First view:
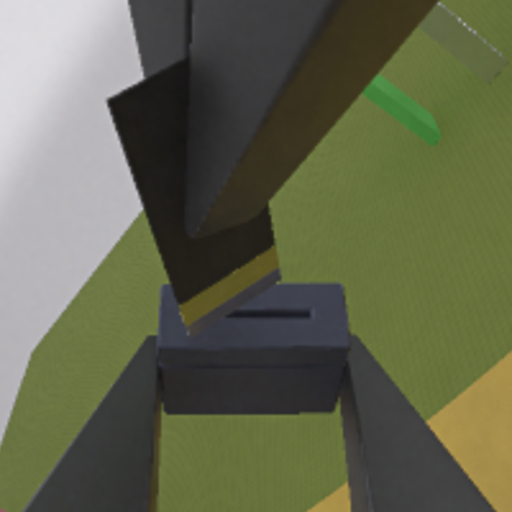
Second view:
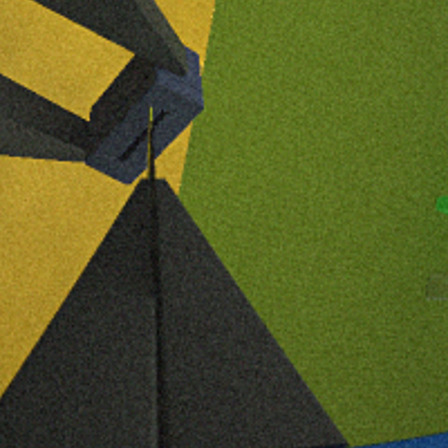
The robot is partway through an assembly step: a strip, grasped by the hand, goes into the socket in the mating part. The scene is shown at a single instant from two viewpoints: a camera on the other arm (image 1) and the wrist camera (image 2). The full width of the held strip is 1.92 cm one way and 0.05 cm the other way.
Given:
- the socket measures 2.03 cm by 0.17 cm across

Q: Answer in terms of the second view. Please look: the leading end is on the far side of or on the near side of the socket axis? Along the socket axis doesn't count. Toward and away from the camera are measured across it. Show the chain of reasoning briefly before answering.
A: The second view: leading end at [148, 134], socket at [141, 137]
The first view: leading end at [236, 308], socket at [253, 314]
Let g be the gap along the axis, d the offset away from the second view's camera, and s the offset to the right in the second view
s ≈ 1.7 mm
In the second view it looks -0.8 mm out along the axis: 0.66 g + 0.75 d - 0.01 s = -0.8
In the first view it looks -3.1 mm across the axis (right is positive): 0.78 d - 0.63 s = -3.1
Solving: g = 1.8 mm, d = -2.6 mm
Answer: Near side
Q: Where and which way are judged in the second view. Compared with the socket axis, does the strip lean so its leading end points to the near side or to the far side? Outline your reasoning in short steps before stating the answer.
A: If it were straight, the strip would be seen about 41° from end-on
It's seen about 31° from end-on
Its rear end leans 41 - 31 = 10° to the near side, so its leading end points to the far side
Answer: Far side
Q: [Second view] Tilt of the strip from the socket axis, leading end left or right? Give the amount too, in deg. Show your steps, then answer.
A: Leading end at [148, 134]
50 mm back along its center line: [156, 274]
If it were straight, that would be at [146, 304]
The difference has a component of 8.4 px right
At about 5.4 px/mm, that's 8.4 / 5.4 = 1.6 mm
Its rear end leans asin(1.6 / 50) = 2° that way, so its leading end points left
Answer: Left, 2°
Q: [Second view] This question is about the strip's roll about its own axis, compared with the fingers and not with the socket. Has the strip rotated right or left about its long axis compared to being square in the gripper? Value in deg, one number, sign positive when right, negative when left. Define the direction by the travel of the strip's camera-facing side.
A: 0
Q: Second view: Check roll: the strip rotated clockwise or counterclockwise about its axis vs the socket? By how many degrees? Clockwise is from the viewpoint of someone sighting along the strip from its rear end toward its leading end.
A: Counterclockwise, 33°
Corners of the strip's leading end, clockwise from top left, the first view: [190, 335], [278, 279], [280, 280], [192, 337]
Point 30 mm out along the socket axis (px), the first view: [261, 189]
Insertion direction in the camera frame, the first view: [0.00, 0.74, 0.68]
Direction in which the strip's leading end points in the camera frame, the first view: [0.16, 0.68, 0.72]
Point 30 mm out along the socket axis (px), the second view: [139, 228]
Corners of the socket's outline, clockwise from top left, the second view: [162, 110], [168, 113], [122, 163], [116, 160]
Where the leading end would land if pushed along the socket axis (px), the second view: [149, 129]
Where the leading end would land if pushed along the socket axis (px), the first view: [235, 314]
